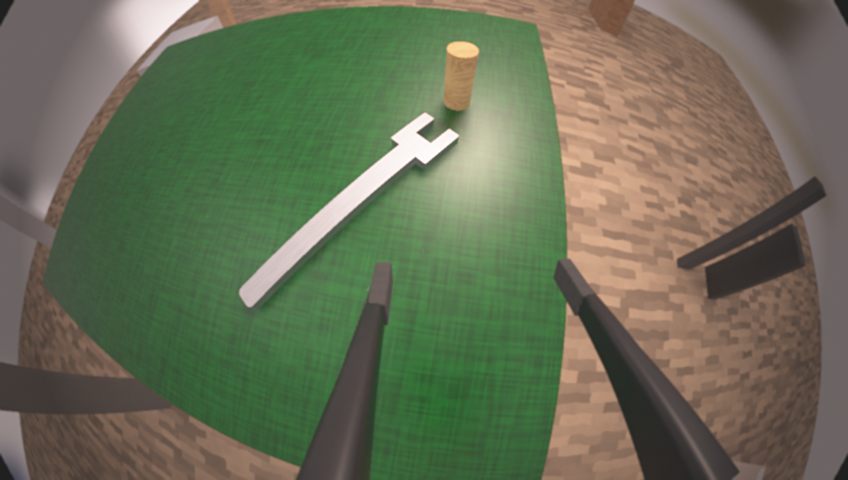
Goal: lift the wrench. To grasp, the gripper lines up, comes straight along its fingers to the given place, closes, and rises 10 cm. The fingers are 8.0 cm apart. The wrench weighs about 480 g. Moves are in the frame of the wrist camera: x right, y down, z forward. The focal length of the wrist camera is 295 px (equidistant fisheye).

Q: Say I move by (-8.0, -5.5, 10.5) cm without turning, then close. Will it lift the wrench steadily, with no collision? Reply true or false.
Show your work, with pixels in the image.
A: Open fingertips: (314, 194) and (406, 191)
Their height above the table: 1.0 cm
Way in: clear.
The fingers overlap it by 0.9 cm from their tips.
They meet a corner or a slope.
That's too steep for friction to hold.
Answer: false
